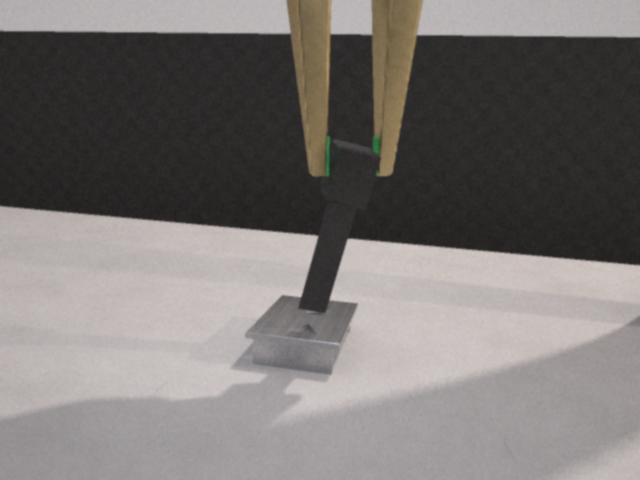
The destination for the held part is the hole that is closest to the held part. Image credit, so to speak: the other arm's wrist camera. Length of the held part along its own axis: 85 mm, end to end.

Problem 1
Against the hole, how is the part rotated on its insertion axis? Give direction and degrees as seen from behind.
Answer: Anticlockwise 22°
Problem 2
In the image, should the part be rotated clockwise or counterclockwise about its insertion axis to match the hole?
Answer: clockwise
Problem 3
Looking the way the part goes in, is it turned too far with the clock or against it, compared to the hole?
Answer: Against it
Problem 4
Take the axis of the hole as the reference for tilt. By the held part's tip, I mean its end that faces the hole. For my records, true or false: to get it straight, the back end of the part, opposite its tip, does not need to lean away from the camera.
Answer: False
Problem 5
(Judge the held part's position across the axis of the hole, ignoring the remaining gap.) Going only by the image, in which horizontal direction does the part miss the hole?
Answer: Rightward
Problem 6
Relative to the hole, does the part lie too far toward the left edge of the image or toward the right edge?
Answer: It lies too far toward the right edge.
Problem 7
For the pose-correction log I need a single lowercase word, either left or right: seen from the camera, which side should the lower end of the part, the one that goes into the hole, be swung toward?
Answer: right
